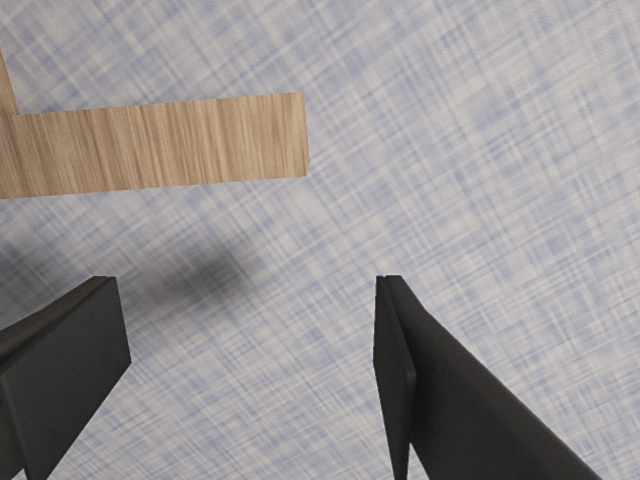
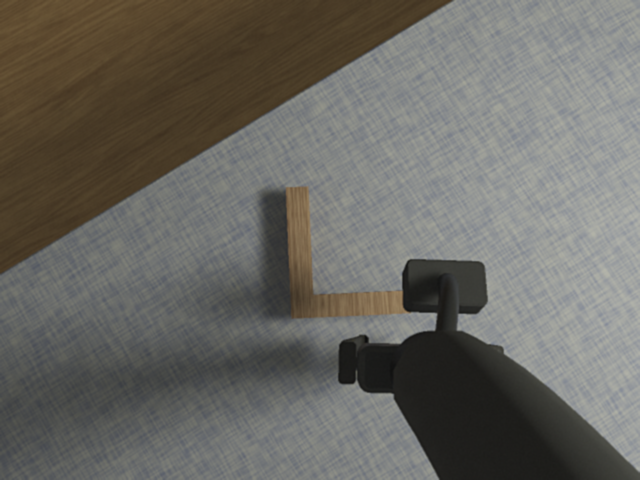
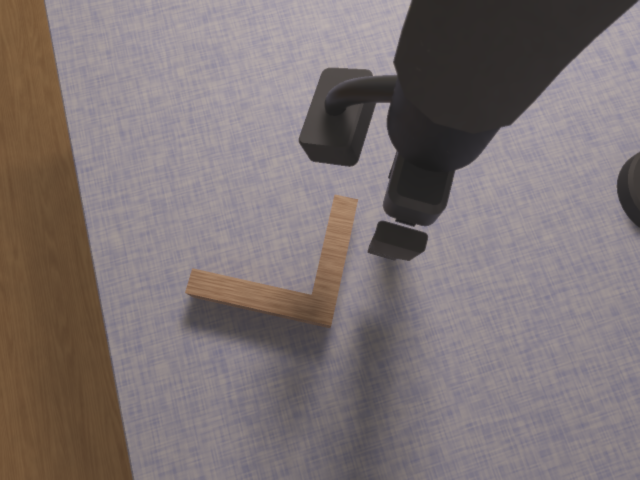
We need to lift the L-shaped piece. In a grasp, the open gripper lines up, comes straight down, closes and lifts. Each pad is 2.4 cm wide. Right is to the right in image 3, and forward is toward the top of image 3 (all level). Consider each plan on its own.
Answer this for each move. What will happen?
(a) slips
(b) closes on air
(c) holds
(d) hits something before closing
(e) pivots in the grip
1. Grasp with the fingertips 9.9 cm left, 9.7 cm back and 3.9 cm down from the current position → d
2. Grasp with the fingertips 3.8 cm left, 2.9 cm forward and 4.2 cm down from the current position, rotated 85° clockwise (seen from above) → c
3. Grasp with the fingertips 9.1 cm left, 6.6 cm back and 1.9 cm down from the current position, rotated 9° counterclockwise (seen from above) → b
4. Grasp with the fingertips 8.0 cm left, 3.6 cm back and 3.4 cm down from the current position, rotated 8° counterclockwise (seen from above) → d
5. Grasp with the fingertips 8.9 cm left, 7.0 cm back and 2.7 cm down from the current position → c
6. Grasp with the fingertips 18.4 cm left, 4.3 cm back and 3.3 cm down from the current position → b
